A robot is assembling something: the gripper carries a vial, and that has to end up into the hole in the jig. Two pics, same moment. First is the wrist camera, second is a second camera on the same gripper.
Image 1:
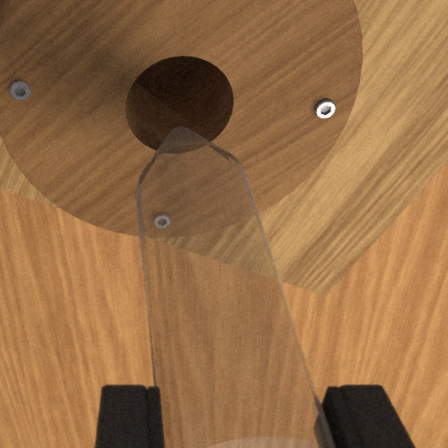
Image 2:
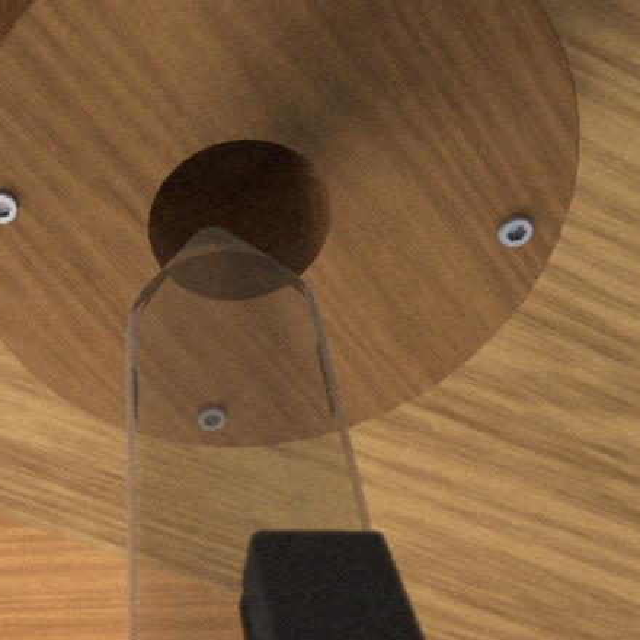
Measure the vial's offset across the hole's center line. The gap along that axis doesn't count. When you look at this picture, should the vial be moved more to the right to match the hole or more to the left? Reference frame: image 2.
right

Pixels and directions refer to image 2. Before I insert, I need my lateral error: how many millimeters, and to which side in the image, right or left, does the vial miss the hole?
4.7 mm, left

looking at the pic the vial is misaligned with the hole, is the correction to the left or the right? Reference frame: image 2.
to the right

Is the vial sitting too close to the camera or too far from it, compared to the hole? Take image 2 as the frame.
Too close

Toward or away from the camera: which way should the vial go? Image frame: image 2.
Away from the camera

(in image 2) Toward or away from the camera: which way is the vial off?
Toward the camera
